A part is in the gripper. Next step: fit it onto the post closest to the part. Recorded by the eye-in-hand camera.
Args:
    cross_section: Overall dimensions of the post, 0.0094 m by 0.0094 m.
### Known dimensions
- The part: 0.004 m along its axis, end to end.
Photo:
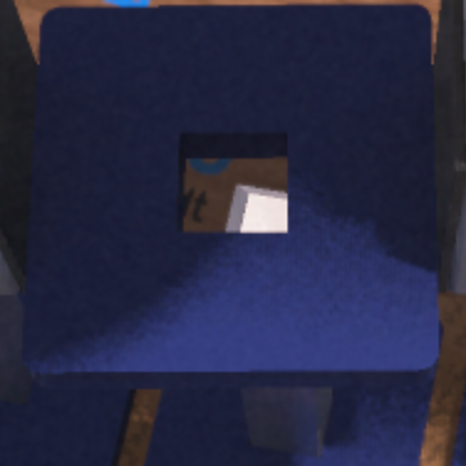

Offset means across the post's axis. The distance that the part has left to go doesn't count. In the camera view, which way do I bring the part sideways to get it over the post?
To the right
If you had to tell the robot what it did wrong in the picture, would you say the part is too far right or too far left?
I'd say it's too far left.
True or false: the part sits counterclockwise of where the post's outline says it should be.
True.
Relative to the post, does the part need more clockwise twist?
Yes.
